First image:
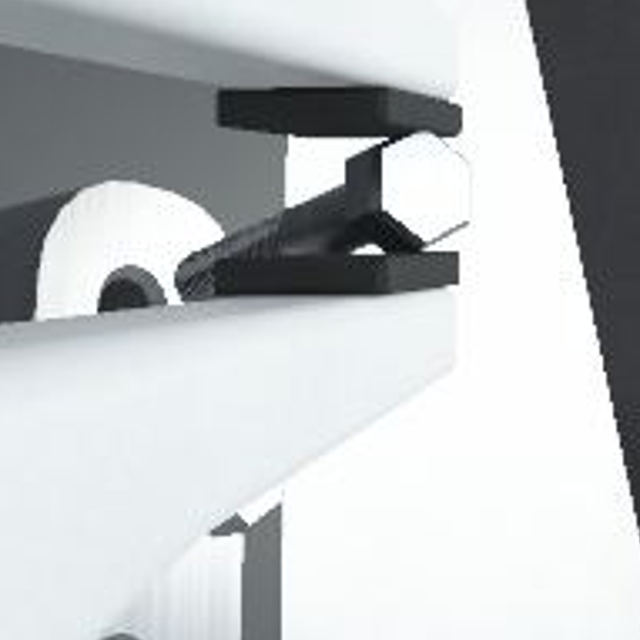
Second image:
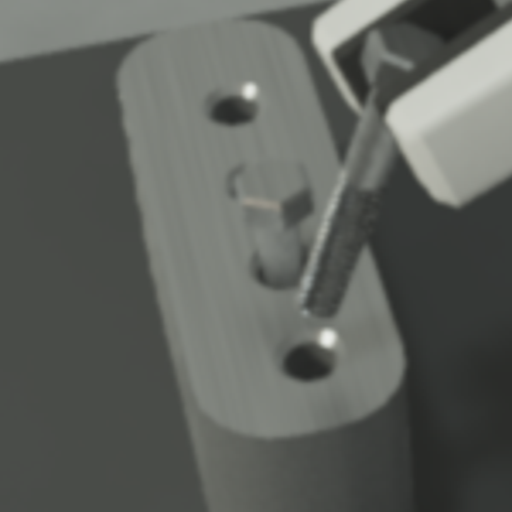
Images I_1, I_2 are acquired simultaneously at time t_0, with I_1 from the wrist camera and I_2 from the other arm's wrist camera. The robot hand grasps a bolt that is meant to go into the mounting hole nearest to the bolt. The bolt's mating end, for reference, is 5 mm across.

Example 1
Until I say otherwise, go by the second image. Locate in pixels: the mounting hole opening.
[309, 355]

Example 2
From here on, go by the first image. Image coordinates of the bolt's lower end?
[200, 281]

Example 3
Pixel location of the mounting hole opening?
[134, 311]

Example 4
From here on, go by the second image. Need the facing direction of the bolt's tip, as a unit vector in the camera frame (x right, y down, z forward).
[-0.30, 0.72, 0.62]

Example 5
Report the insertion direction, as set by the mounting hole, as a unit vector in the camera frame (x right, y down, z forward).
[0.05, 0.68, 0.73]

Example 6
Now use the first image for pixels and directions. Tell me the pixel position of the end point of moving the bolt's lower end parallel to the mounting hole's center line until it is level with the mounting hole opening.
[124, 297]

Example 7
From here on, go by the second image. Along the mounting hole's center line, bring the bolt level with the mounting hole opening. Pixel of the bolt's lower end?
[321, 359]

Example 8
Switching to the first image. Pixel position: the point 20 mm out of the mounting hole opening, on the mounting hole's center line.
[324, 271]

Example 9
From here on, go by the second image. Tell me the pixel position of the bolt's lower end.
[316, 306]

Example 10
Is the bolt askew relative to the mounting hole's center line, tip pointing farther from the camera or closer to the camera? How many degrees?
4.2° closer

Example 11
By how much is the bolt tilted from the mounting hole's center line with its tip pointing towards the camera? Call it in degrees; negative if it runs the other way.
4.2

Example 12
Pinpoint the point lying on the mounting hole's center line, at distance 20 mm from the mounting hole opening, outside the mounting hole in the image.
[294, 220]

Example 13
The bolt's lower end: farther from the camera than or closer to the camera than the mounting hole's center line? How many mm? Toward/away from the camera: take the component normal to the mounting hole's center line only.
0.9 mm closer

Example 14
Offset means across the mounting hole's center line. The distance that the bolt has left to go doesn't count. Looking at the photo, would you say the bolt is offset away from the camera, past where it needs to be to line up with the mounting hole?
No

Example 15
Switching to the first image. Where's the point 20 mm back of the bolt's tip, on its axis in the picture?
[323, 228]

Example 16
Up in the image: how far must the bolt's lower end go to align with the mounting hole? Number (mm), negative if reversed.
-1.3

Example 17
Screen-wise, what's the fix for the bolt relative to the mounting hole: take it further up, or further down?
Take it further down on the screen.
